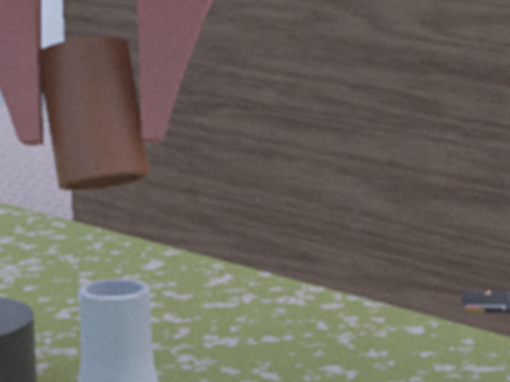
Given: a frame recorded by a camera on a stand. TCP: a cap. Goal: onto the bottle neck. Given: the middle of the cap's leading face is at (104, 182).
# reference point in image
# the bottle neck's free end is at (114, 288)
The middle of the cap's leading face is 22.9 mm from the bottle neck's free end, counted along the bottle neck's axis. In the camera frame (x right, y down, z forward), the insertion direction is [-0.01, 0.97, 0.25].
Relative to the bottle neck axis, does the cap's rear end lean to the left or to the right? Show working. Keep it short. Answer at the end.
Leading end at (104, 182)
20 mm back along its center line: (89, 87)
If it were straight, that would be at (100, 85)
The difference has a component of 11.4 px to the left
At about 5.01 px/mm, that's 11.4 / 5.01 = 2.3 mm
Its rear end leans asin(2.3 / 20) = 7° that way, so its leading end points to the right
So: left

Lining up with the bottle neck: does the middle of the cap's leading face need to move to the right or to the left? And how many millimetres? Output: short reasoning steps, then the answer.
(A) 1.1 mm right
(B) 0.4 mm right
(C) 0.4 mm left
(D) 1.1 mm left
Leading end at (104, 182), bottle neck at (114, 288)
Gap along the axis ≈ 22.9 mm
Pushed straight on, it lands at (109, 288)
Its miss has a component of 5.3 px to the left
Scale that way ≈ 4.88 px/mm
Offset = 5.3 / 4.88 = 1.1 mm
So: A

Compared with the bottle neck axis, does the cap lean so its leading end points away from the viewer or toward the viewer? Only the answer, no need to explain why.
toward

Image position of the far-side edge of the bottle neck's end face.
(113, 278)

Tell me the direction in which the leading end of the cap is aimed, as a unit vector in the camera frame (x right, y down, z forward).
[0.17, 0.98, -0.08]

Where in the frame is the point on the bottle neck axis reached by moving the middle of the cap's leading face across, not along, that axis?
(109, 181)
